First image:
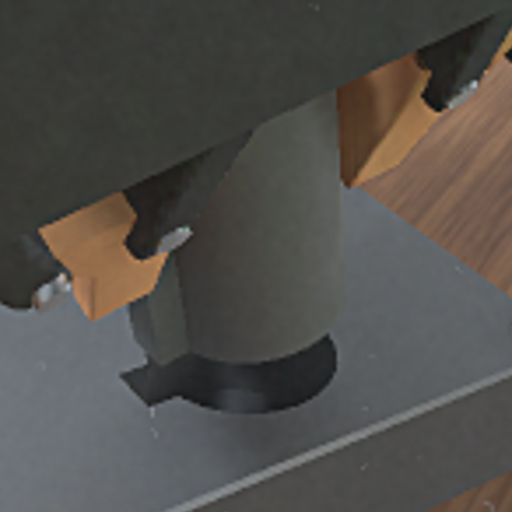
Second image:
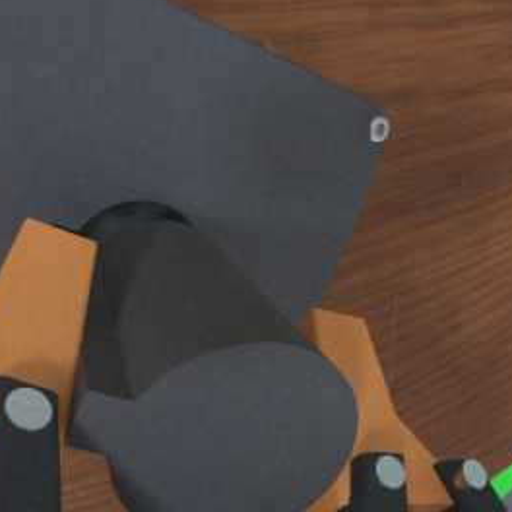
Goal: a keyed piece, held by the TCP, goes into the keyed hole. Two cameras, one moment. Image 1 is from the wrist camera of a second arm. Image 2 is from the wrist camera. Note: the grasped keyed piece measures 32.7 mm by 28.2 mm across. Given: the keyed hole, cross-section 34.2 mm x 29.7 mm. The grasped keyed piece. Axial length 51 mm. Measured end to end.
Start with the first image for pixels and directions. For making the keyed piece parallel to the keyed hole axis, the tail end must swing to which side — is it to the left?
no
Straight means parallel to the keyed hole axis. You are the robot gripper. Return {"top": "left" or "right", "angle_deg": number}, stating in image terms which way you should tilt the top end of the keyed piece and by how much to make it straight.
{"top": "right", "angle_deg": 8.4}
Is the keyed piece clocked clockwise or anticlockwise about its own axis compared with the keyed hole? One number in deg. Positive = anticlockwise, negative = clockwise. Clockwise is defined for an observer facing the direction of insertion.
1.0
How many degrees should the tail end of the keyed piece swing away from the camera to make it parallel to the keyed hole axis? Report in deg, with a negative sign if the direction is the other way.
7.2
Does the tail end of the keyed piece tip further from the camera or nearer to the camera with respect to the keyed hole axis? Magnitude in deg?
7.2° nearer
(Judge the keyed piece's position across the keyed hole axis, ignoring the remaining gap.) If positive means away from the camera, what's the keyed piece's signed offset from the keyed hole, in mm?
+1 mm
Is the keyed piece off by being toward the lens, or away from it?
Away from the lens, 1 mm.
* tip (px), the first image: (251, 297)
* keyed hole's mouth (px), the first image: (241, 352)
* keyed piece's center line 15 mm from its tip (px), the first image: (242, 218)
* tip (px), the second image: (157, 292)
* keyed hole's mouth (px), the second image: (134, 271)
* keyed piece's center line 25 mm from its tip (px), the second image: (187, 352)
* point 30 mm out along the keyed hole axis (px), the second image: (196, 341)
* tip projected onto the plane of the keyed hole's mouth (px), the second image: (139, 272)
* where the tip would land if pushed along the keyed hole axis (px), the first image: (247, 349)
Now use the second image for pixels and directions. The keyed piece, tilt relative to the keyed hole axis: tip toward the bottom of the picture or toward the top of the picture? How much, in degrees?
3.8° down
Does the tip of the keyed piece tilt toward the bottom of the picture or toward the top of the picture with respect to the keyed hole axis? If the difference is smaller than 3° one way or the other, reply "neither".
down
